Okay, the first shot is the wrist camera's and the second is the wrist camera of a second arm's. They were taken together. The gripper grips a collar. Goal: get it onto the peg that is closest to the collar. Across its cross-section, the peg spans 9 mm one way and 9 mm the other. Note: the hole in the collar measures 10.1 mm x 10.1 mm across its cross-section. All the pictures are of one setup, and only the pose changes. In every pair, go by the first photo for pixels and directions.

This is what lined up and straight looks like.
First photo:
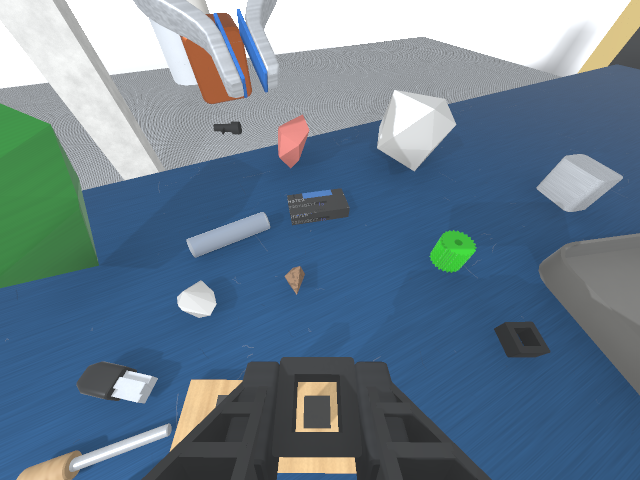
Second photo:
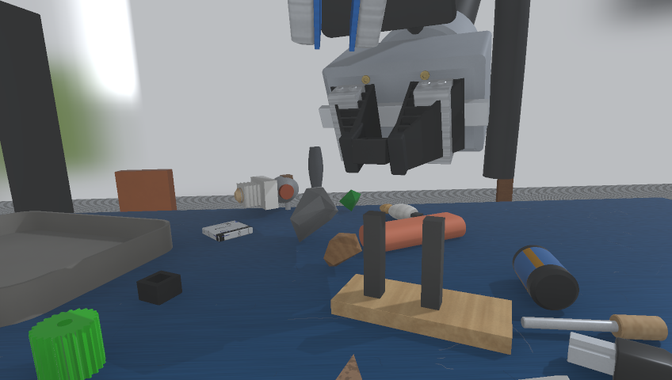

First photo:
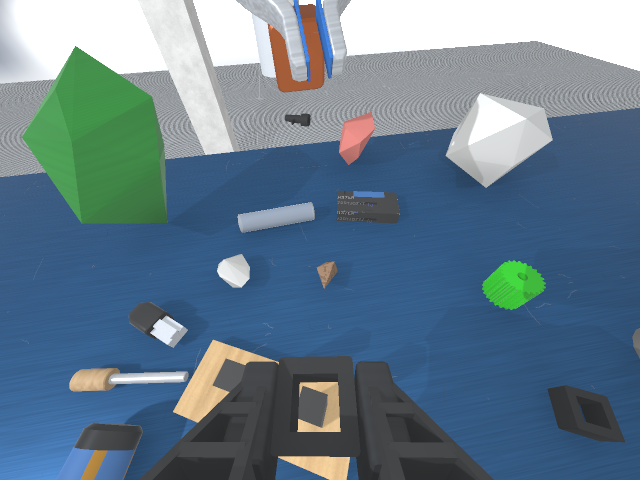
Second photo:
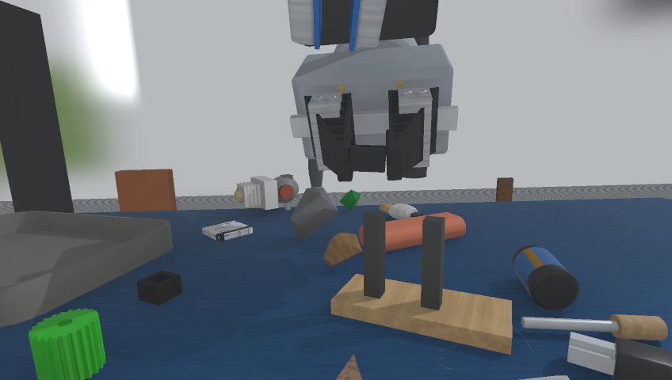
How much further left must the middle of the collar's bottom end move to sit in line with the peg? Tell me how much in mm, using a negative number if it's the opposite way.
3.1

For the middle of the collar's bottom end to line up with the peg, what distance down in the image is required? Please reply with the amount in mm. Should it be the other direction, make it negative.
-1.5

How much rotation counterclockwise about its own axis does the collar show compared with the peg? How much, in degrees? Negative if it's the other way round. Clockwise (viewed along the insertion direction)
17

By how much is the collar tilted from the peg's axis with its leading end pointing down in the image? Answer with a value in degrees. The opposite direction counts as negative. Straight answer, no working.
0

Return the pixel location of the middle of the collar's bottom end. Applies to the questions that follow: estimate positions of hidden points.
[318, 405]

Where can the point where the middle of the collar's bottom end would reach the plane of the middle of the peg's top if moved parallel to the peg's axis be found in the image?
[320, 411]
